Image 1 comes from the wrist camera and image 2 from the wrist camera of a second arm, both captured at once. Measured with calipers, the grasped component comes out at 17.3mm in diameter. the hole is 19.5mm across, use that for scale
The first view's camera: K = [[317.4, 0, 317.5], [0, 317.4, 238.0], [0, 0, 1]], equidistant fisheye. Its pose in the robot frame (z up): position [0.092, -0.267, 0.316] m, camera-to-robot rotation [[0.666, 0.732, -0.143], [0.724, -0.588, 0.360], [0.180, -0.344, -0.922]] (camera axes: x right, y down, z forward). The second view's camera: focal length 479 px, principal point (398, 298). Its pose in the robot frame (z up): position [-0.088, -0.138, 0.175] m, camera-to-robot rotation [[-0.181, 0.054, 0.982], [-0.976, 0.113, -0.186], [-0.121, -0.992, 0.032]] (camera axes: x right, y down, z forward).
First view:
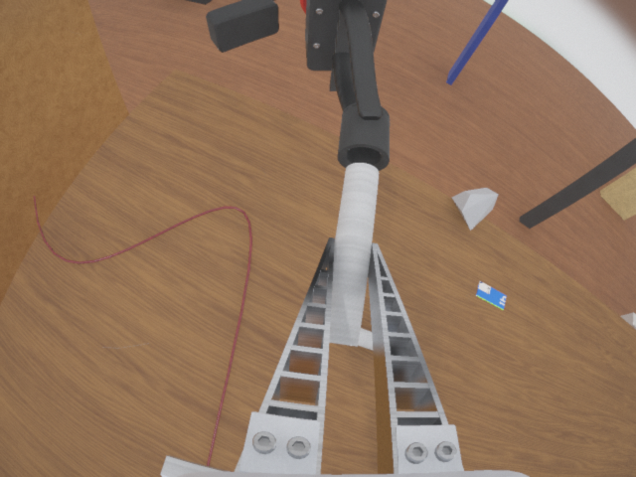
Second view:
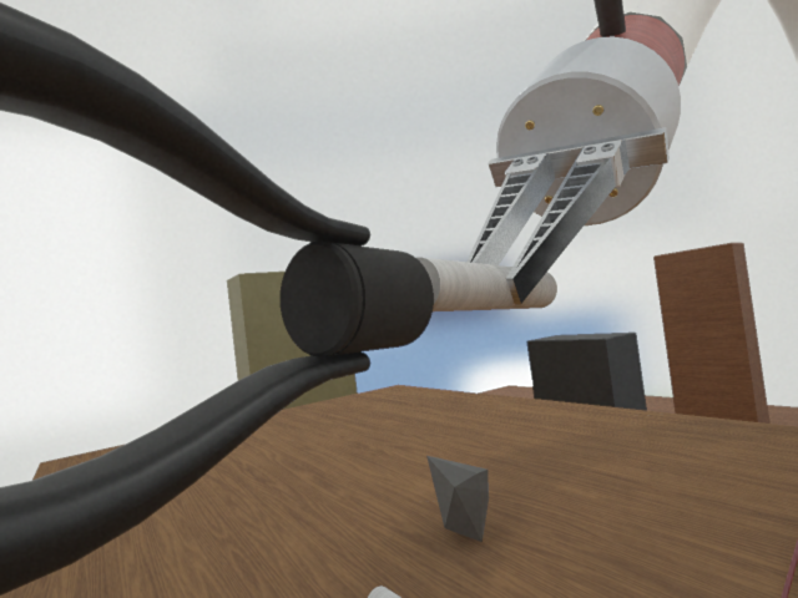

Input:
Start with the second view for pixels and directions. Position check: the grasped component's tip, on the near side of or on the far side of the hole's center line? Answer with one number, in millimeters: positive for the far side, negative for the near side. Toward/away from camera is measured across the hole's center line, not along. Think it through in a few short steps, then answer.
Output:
The second view: leading end at (418, 284), hole at (394, 299)
The first view: leading end at (362, 172), hole at (363, 159)
Let g be the gap along the axis, d the offset away from the second view's camera, and s the offset downward in the second view
s ≈ -4.5 mm
In the second view it looks 7.5 mm out along the axis: 0.63 g - 0.77 d - 0.02 s = 7.5
In the first view it looks 6.6 mm out along the axis: 0.83 g + 0.07 d + 0.55 s = 6.6
Solving: g = 11.0 mm, d = -0.6 mm
Answer: -0.6
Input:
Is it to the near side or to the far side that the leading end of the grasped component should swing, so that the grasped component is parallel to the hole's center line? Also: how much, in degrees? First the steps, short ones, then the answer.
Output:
Leading end at (418, 284)
50 mm back along its center line: (498, 287)
If it were straight, that would be at (493, 287)
The difference has a component of 4.8 px to the near side
At about 2.3 px/mm, that's 4.8 / 2.3 = 2.1 mm
Its tail end leans asin(2.1 / 50) = 2° that way, so its leading end points to the far side
Answer: 2° to the near side
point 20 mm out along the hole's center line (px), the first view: (361, 191)
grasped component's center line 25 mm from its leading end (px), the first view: (356, 215)
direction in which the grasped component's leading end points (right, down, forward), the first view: [0.16, -0.93, 0.32]
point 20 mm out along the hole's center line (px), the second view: (432, 299)
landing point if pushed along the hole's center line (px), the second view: (396, 283)
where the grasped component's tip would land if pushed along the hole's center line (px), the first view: (363, 154)
